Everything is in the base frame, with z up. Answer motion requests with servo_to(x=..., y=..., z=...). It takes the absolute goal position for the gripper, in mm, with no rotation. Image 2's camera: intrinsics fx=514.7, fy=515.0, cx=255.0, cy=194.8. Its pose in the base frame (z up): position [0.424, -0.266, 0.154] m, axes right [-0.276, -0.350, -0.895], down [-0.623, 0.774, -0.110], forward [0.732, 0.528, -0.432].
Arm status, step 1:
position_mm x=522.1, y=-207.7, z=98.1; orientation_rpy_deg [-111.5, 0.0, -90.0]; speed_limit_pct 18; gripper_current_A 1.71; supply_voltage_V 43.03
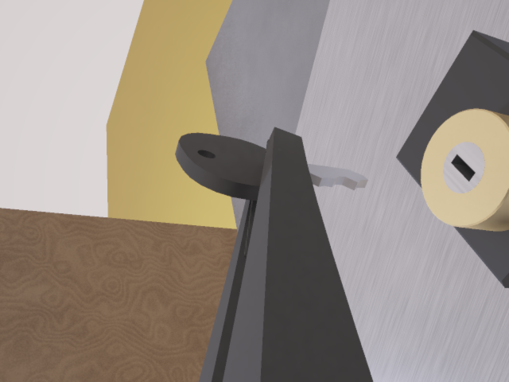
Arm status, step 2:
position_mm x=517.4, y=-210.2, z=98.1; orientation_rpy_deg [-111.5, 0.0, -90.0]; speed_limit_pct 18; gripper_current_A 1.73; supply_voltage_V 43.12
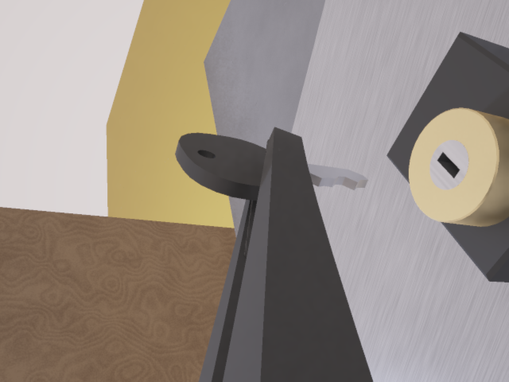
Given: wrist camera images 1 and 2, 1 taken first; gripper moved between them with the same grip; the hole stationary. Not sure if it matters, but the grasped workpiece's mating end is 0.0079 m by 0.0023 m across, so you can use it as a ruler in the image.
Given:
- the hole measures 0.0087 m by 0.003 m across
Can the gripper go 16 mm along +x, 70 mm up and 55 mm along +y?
servo_to(x=533.4, y=-155.2, z=168.1)
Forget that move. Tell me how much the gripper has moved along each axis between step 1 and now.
x=-4.7, y=-2.5, z=0.0
